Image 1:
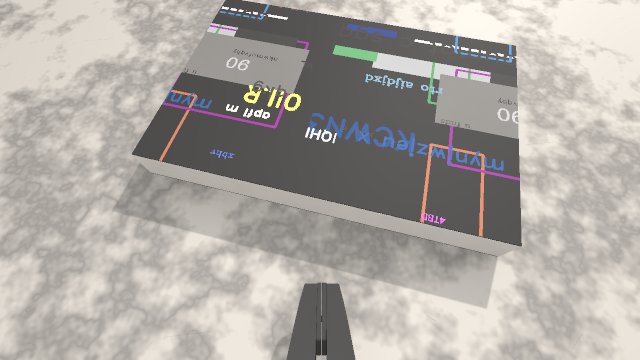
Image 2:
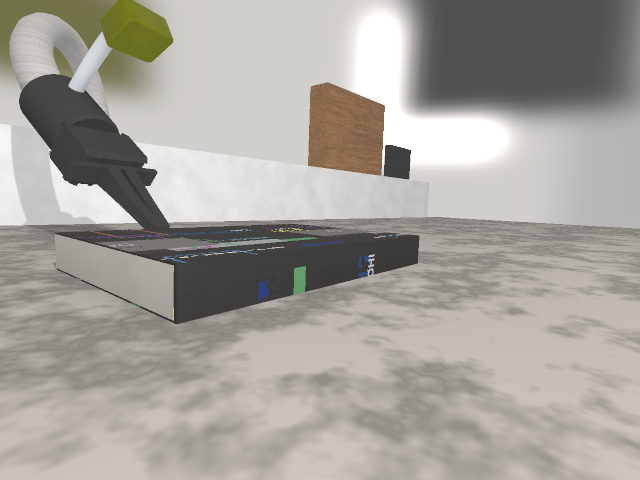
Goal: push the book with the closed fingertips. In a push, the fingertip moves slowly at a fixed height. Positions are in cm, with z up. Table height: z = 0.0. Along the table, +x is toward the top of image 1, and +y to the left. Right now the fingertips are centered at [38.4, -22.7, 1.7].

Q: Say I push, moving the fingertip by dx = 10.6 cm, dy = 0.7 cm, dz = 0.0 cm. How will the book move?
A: It slides, and turns clockwise by about 10° (seen from above).
